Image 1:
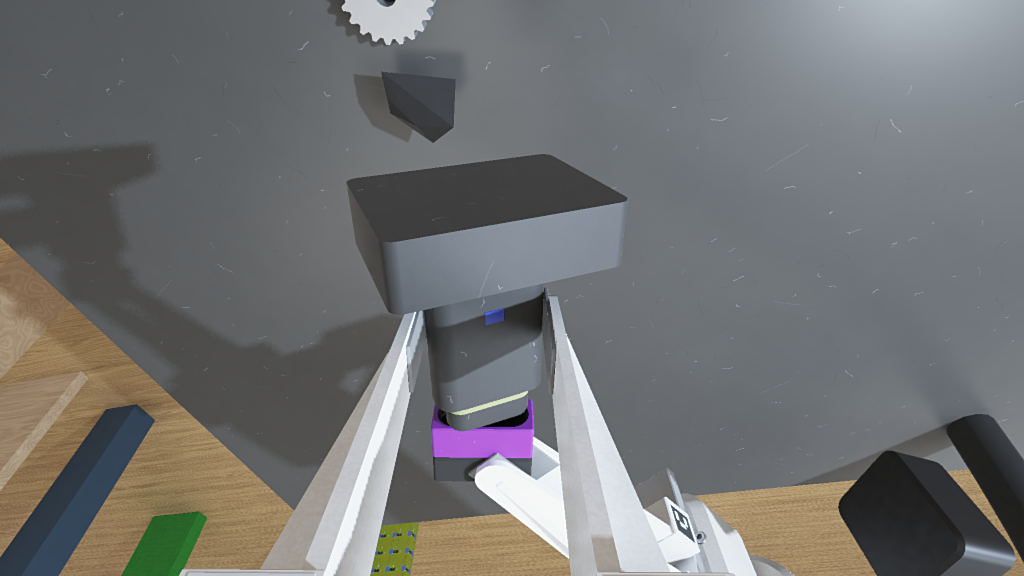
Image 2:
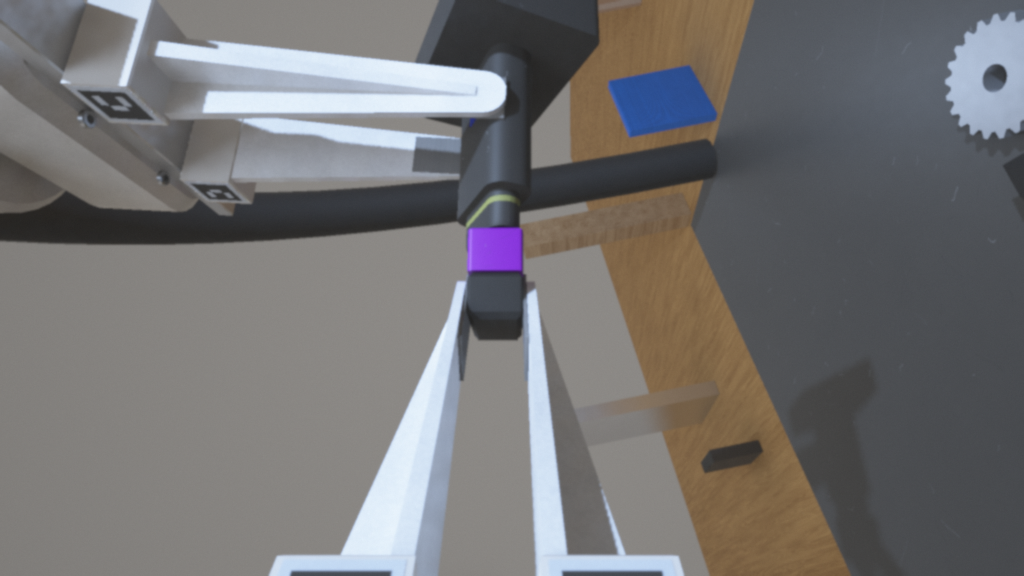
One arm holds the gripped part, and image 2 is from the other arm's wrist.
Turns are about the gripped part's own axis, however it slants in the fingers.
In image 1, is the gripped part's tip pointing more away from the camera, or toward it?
Away
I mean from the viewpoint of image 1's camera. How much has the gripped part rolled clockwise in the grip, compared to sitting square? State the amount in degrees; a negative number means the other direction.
-24
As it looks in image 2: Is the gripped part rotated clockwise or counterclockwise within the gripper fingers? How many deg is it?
Clockwise, 24°
